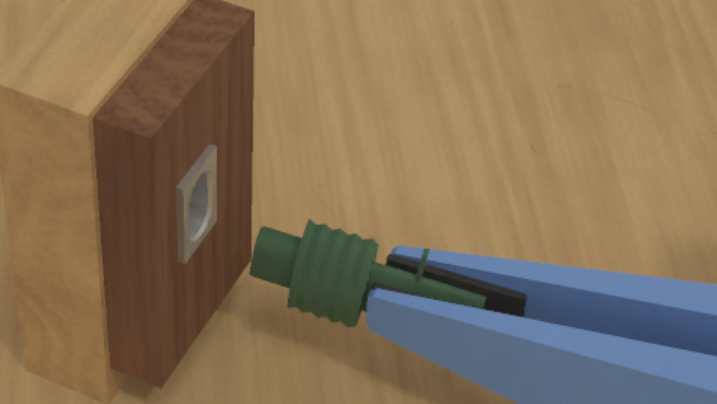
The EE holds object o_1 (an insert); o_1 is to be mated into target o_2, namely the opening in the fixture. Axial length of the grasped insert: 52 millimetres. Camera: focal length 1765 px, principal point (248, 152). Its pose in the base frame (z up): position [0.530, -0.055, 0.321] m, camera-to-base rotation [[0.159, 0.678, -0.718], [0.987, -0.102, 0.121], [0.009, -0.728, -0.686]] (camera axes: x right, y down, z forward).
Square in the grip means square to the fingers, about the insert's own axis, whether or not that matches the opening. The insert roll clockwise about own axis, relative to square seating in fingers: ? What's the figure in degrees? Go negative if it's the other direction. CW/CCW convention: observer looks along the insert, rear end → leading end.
-2
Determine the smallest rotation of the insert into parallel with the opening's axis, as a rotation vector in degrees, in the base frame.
[5, -4, -10]
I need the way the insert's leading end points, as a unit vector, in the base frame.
[-0.44, -0.89, 0.12]
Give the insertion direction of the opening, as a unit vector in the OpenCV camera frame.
[-0.89, -0.32, 0.33]
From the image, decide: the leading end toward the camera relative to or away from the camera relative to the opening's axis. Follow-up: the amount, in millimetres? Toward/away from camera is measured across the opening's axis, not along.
26.5 mm away
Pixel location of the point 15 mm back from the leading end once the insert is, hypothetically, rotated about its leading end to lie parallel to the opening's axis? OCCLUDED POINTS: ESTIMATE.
(316, 273)
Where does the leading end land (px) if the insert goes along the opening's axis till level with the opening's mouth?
(230, 240)
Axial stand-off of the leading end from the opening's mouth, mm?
6.5 mm
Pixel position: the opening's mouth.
(200, 205)
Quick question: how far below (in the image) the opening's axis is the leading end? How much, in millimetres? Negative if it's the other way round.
4.9
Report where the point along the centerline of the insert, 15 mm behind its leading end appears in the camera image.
(319, 270)
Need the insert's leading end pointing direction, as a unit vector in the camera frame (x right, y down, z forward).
[-0.95, -0.30, 0.13]
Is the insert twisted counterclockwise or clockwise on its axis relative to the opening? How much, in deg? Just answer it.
2° counterclockwise
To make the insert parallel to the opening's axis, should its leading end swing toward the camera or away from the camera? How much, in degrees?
11° away
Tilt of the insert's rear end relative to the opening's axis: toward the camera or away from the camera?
away
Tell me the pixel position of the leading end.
(255, 250)
